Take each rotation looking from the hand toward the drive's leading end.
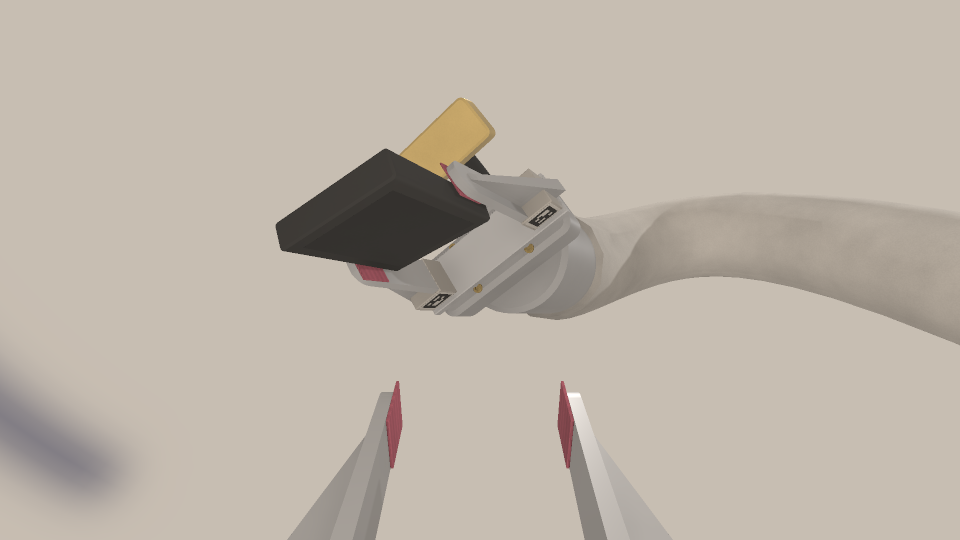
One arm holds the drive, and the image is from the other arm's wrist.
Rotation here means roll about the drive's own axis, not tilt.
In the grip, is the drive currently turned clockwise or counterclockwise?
Counterclockwise

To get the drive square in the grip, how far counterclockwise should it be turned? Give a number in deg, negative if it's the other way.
-12
